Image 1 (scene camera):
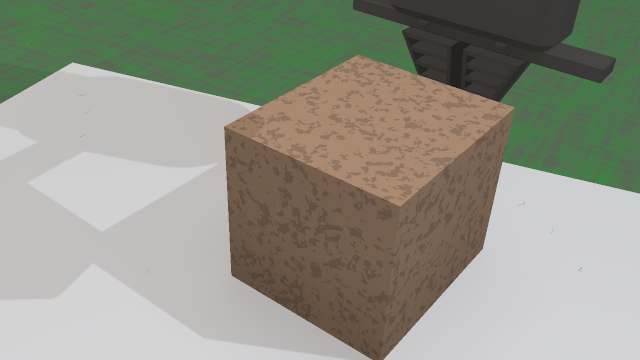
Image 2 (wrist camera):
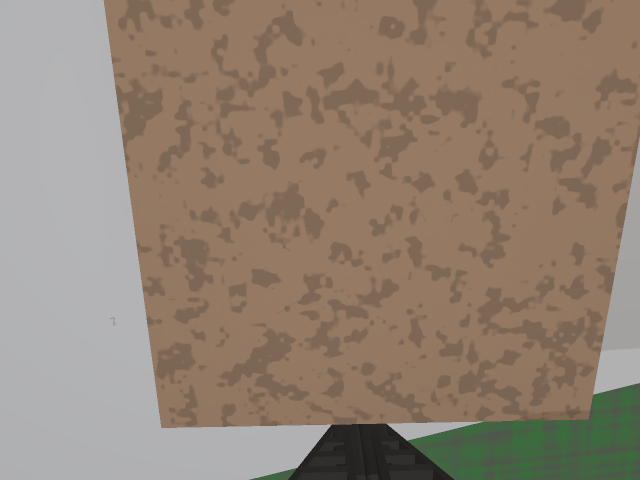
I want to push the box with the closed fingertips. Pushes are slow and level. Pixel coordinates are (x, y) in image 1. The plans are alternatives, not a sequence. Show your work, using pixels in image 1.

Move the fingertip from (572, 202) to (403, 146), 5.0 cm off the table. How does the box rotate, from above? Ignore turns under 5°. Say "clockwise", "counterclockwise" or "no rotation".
Center of mass: (367, 194)
Looking along the push, its line passes 1.1 cm right of the center of mass.
Pushing on the right turns it counterclockwise.
Answer: counterclockwise

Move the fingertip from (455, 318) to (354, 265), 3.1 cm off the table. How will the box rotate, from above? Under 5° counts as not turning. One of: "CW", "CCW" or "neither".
Center of mass: (367, 194)
Looking along the push, its line passes 3.4 cm left of the center of mass.
Pushing on the left turns it clockwise.
Answer: CW

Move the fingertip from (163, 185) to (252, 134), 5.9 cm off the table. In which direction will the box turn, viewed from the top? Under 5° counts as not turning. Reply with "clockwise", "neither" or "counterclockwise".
Center of mass: (367, 194)
Looking along the push, its line passes 3.1 cm left of the center of mass.
Pushing on the left turns it clockwise.
Answer: clockwise
